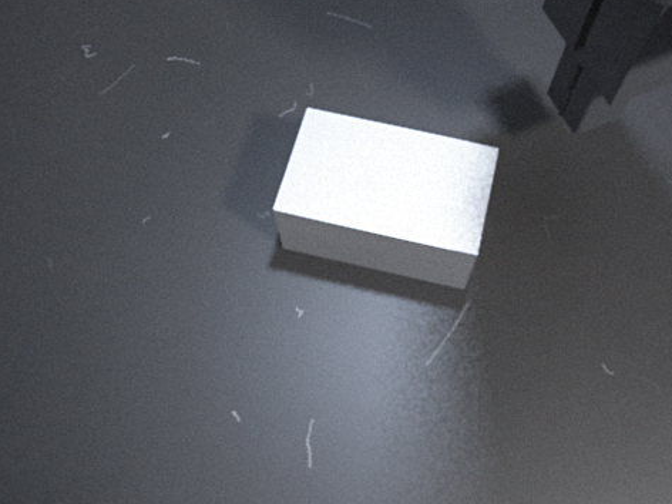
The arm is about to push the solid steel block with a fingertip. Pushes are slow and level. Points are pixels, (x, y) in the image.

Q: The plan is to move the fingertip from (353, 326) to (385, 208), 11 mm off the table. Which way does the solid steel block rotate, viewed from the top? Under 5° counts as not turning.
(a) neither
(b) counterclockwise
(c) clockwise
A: a
